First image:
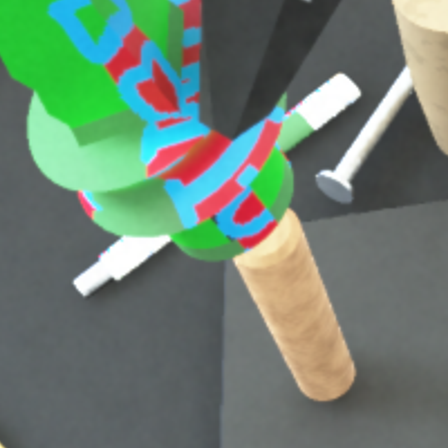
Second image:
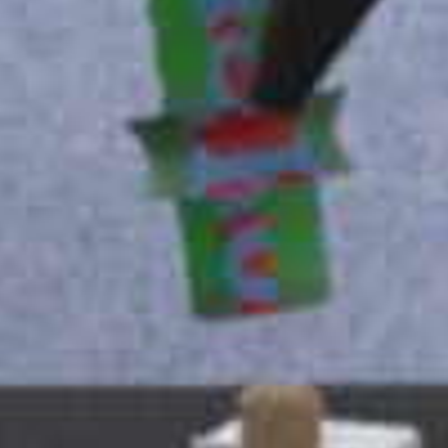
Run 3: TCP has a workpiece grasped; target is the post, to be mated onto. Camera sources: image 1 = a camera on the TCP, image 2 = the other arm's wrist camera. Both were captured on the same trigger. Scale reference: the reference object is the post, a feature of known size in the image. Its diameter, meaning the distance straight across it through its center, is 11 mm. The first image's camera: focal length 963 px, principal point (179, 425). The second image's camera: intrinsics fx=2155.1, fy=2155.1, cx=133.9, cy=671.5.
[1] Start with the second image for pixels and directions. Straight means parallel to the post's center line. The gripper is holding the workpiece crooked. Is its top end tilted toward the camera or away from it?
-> away
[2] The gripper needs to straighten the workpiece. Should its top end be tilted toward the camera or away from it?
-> toward
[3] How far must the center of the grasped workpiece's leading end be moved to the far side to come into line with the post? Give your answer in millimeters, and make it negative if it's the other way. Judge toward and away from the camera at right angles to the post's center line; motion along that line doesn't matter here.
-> 0
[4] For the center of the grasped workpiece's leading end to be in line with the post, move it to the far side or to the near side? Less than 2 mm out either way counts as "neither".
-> neither
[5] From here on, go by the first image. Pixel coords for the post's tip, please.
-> (261, 230)
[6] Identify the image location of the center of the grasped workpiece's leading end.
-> (230, 201)
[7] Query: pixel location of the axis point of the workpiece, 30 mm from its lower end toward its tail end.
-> (113, 56)
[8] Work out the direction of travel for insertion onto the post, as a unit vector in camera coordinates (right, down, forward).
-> [0.32, 0.38, 0.87]
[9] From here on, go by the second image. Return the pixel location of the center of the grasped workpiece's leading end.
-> (263, 309)
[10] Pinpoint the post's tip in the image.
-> (280, 388)
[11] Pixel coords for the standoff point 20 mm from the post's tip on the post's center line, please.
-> (282, 234)
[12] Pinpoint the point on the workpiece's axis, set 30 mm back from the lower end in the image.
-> (231, 71)
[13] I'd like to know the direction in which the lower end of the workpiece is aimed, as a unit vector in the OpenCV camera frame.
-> [0.15, 0.96, 0.25]
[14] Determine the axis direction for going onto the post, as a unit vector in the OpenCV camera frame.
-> [0.01, 0.94, 0.34]
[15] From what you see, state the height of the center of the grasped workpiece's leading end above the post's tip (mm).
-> 11 mm
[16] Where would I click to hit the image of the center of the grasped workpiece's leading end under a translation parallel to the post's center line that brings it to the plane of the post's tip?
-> (262, 389)
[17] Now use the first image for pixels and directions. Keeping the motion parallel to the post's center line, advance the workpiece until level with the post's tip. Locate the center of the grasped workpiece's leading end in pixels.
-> (250, 243)
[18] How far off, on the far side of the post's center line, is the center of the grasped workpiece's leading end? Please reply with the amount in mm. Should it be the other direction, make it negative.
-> -1
